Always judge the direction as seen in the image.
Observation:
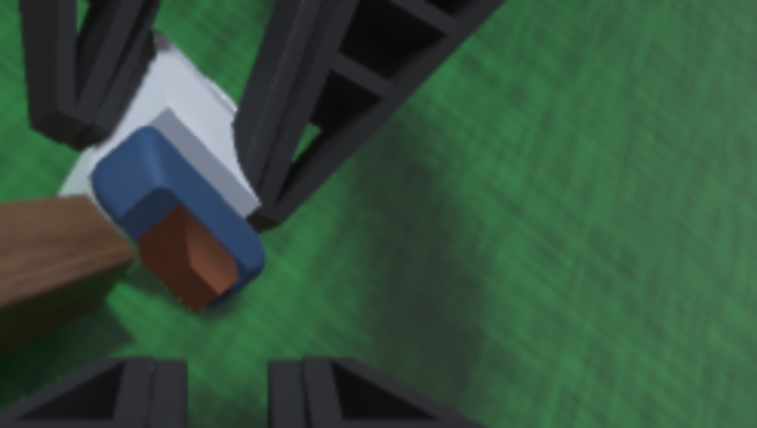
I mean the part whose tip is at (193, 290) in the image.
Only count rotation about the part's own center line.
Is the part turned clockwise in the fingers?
yes

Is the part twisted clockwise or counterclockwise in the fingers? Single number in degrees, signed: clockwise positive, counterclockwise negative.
18
